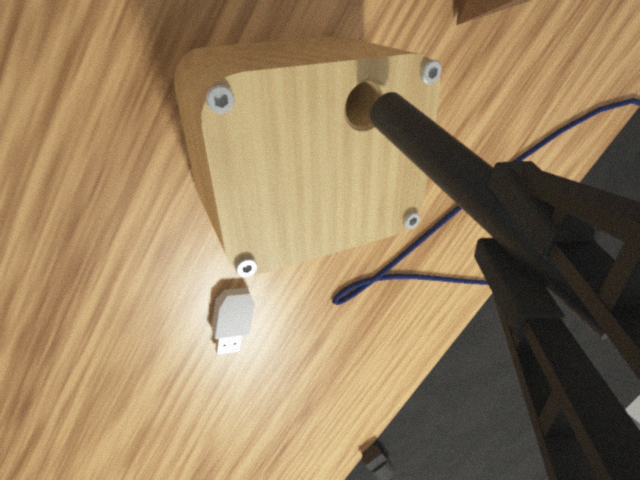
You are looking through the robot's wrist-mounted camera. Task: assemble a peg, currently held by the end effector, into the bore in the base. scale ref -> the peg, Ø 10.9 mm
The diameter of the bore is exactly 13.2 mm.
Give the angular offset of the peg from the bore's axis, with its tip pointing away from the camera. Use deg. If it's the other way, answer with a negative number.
-6
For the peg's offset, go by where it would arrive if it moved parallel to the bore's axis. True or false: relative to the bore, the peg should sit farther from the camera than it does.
False
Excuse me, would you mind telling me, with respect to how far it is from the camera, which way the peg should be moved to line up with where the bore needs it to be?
Nearer the camera
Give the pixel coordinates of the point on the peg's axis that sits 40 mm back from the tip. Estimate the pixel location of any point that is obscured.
(482, 192)
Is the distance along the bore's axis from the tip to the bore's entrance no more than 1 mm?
no
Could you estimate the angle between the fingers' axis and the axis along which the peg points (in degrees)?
28°
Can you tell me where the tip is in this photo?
(386, 110)
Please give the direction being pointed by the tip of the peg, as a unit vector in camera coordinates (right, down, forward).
[-0.42, -0.66, 0.62]
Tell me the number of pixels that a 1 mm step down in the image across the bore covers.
3.6
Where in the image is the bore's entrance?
(366, 105)
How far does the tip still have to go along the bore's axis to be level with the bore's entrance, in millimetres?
7.5 mm
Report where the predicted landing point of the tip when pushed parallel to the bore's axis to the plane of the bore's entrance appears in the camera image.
(372, 104)
